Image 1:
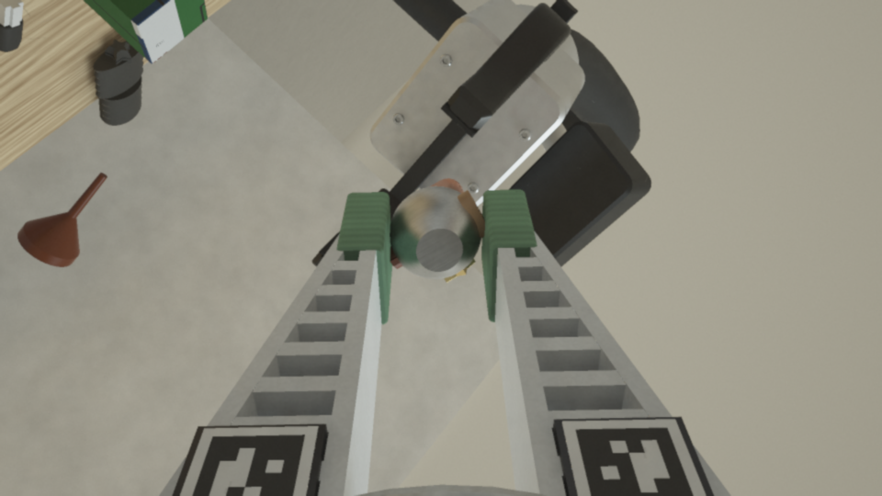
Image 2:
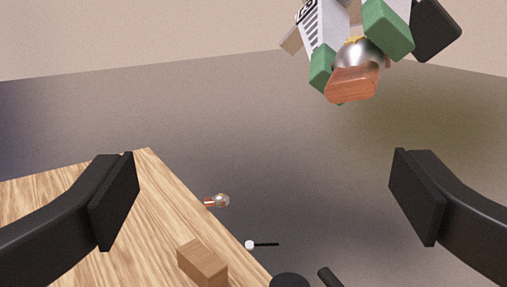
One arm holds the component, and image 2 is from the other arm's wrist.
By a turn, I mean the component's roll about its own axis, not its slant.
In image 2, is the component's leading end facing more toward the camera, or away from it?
Toward
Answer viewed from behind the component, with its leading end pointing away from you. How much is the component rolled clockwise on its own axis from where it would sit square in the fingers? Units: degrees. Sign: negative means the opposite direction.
-29
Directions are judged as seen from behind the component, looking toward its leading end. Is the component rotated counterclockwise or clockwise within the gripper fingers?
Counterclockwise
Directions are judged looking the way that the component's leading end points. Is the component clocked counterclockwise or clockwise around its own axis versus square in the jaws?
Counterclockwise
